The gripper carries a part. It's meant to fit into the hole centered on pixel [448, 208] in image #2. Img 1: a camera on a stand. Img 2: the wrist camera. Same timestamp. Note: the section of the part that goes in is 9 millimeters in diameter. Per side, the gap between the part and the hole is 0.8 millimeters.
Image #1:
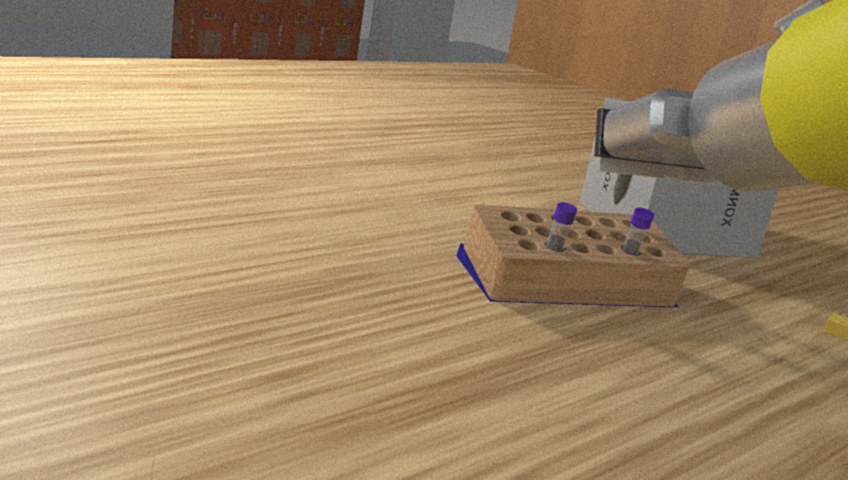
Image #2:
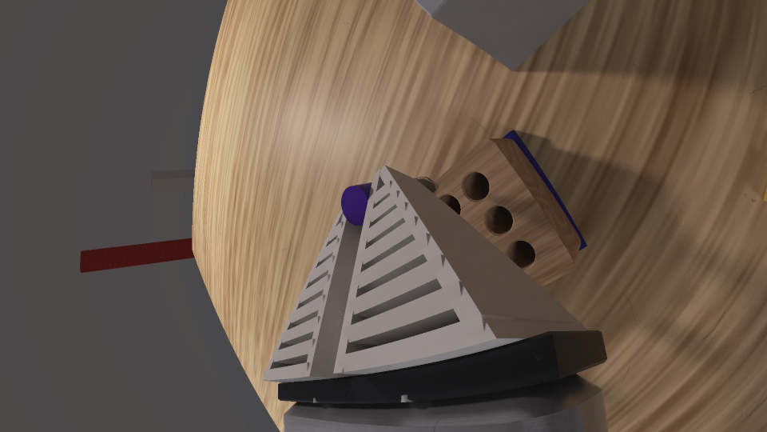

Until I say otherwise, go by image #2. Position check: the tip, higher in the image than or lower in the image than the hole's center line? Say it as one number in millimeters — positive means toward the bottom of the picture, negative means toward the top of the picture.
-9.3
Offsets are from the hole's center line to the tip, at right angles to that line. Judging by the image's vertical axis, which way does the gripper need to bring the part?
Down
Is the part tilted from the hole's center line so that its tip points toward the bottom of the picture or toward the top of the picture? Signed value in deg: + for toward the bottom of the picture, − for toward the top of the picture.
1
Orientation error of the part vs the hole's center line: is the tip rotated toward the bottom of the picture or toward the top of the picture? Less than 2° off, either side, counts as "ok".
ok
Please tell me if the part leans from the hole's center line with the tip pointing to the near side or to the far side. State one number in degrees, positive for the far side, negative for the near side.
-1
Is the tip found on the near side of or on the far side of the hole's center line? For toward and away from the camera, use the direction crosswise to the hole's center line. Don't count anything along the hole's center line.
Near side
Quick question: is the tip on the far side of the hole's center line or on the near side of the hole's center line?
Near side
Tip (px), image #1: (615, 204)
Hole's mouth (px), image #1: (608, 222)
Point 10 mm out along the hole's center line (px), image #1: (613, 207)
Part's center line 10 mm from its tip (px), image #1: (620, 189)
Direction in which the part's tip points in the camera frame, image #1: [-0.19, 0.87, 0.46]
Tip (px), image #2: (436, 186)
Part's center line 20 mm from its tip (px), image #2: (403, 194)
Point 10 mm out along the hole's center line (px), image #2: (435, 213)
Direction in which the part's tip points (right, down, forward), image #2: [0.64, -0.19, 0.74]
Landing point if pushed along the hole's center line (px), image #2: (446, 183)
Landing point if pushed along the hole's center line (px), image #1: (611, 216)
